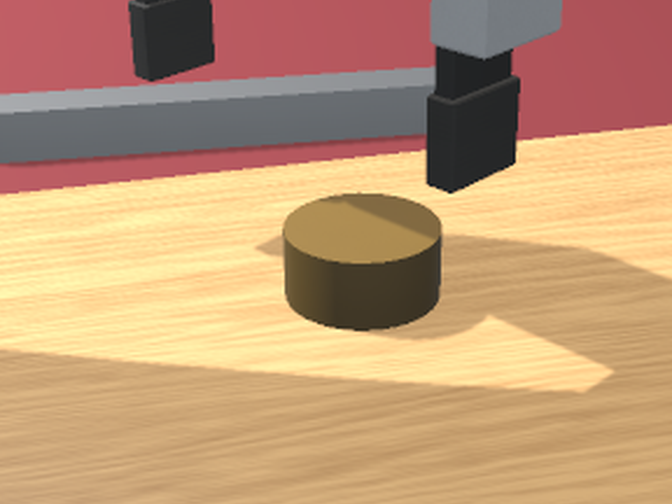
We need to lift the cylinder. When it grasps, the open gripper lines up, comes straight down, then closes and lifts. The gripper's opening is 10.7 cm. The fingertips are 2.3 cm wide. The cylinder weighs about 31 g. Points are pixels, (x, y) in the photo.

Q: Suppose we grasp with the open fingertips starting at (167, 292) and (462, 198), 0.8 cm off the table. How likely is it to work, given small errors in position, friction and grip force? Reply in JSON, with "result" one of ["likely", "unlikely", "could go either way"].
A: {"result": "likely"}
